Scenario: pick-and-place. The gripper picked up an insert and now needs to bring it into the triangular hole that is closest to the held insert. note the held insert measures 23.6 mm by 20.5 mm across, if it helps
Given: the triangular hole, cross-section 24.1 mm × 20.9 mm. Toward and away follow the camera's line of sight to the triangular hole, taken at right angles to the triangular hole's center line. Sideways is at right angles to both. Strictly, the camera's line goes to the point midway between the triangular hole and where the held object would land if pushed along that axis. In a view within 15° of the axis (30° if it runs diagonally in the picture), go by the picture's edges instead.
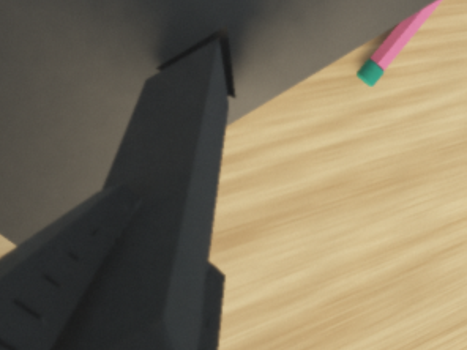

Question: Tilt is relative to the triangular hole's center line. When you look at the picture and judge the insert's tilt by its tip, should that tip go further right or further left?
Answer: The tip should go further right.

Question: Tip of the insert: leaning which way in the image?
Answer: Left

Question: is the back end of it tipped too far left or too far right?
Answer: right

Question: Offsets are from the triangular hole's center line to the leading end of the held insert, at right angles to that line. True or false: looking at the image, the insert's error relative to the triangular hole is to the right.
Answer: False

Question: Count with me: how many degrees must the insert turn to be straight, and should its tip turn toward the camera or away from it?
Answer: 6 degrees, away from the camera.

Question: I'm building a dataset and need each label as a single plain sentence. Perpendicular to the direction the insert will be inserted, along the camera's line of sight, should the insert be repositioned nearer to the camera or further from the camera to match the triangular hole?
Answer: It should be repositioned nearer to the camera.

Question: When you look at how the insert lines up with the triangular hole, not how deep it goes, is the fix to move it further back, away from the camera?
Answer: No
